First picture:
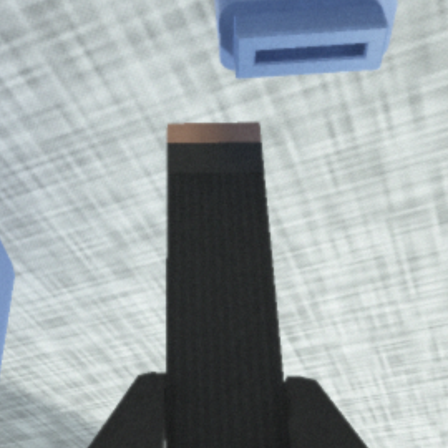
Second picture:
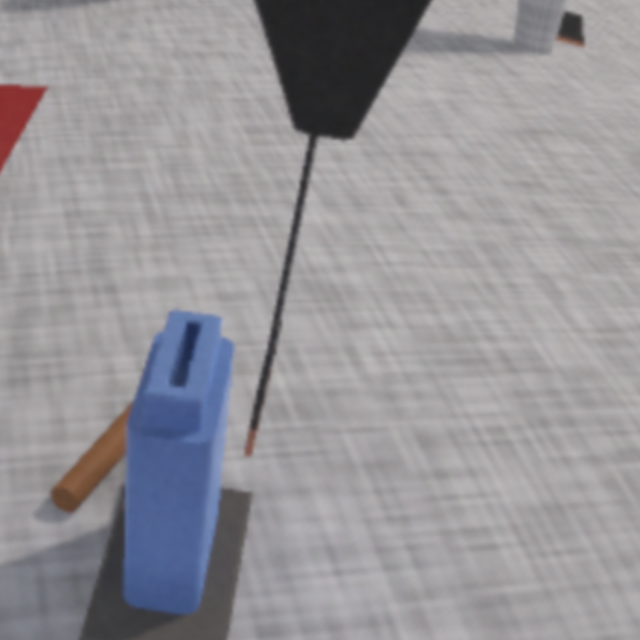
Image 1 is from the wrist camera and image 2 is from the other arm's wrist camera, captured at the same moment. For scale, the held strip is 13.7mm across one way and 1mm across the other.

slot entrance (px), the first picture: (309,54)
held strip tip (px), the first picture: (213,125)
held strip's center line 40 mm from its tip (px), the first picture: (223,367)
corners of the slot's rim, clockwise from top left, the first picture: (255,51), (366,44), (363,56), (255,64)
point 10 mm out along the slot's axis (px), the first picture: (320,101)
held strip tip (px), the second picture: (256,419)
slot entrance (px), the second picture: (185,351)
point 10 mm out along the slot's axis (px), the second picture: (189,286)
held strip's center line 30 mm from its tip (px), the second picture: (301,198)
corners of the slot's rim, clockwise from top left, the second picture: (186,320), (201,322), (184,386), (167,384)
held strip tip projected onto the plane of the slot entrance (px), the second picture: (255,426)
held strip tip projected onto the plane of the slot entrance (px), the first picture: (212,120)
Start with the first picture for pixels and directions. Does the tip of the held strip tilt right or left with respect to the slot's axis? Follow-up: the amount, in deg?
right, 1°
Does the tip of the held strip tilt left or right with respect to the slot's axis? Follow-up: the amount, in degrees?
right, 1°
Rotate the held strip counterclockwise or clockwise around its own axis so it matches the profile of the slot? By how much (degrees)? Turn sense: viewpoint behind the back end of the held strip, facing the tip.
counterclockwise, 3°
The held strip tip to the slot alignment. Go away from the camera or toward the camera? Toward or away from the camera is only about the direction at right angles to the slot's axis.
toward
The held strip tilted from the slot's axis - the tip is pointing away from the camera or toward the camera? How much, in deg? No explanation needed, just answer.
toward, 3°
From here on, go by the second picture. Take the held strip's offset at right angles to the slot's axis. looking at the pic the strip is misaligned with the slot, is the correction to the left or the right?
to the left
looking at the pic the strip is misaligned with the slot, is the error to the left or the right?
to the right
